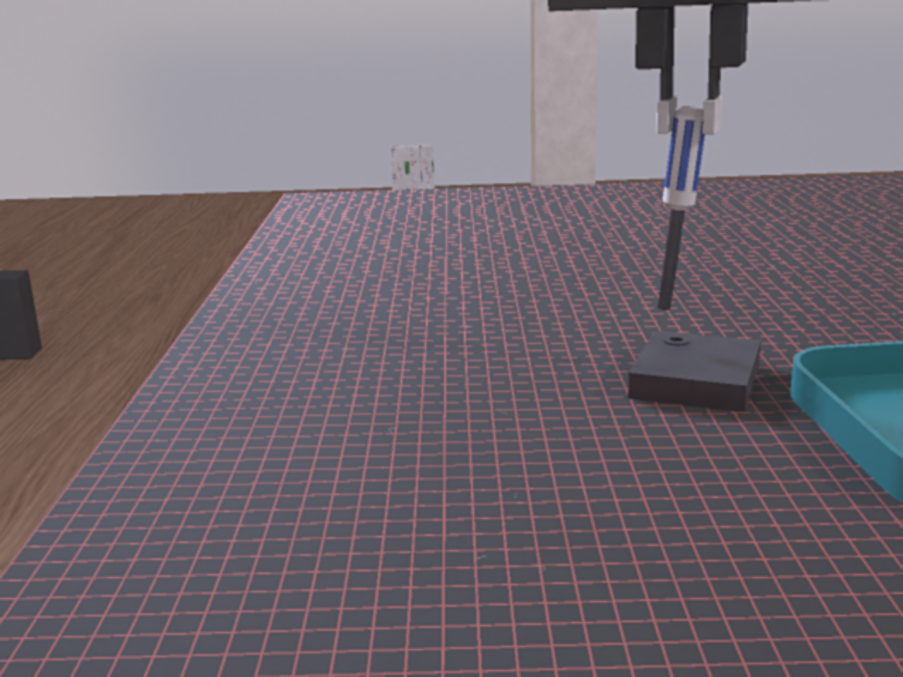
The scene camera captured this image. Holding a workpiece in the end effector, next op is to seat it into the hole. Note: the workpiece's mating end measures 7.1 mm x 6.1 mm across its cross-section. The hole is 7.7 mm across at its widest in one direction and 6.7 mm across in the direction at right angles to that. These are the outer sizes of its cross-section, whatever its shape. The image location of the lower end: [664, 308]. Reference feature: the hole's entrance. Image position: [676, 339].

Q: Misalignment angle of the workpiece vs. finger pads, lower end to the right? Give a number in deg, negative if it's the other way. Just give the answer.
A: -6
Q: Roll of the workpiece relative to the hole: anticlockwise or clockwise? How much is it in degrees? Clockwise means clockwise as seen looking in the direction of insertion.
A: Hard to tell from this view: somewhere between 19° clockwise and 27° anticlockwise. I'd look again from closer, or from another side.
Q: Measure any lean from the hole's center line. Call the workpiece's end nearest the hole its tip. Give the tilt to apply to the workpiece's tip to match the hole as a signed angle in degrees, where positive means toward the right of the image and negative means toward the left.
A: +5°
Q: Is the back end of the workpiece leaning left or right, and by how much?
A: Right, 5°
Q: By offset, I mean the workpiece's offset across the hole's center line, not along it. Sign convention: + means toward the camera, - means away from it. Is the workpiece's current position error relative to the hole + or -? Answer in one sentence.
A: The error is +.
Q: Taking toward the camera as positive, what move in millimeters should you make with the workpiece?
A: -3.9 mm
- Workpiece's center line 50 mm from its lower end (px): [677, 211]
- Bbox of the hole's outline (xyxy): [669, 336, 683, 341]
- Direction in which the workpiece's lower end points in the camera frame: [-0.06, 0.94, 0.34]
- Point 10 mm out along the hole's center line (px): [677, 320]
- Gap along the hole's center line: 17.5 mm
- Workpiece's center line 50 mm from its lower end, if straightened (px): [668, 210]
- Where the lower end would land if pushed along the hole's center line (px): [662, 341]
